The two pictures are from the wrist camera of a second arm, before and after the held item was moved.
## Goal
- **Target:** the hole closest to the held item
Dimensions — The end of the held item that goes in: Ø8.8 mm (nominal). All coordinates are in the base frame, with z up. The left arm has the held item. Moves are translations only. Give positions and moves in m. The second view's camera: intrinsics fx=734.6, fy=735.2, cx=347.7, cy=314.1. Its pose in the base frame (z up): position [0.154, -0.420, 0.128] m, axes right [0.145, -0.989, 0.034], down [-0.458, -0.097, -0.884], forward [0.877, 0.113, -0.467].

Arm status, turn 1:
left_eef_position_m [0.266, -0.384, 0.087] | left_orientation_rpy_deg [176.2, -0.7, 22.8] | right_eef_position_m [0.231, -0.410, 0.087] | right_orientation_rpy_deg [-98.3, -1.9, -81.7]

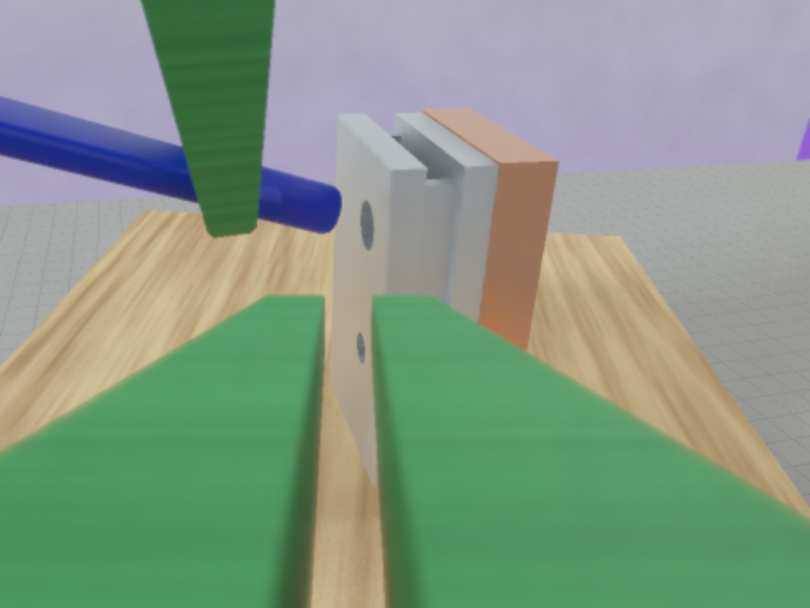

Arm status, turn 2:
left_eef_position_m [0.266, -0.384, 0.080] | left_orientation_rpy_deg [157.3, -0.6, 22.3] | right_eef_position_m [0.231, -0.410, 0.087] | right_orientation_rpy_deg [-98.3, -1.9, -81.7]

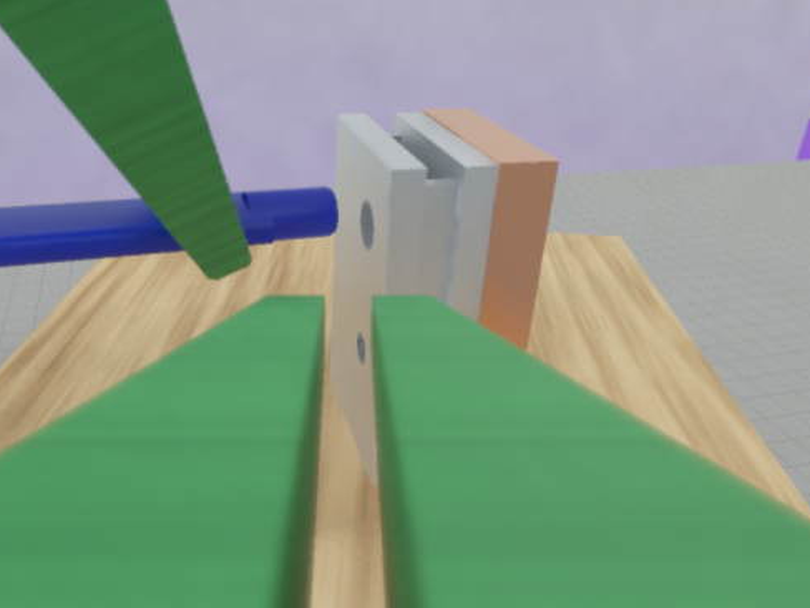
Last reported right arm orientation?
[-98.3, -1.9, -81.7]
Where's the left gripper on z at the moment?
0.080
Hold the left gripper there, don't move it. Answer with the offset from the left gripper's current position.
[0.000, 0.000, 0.000]
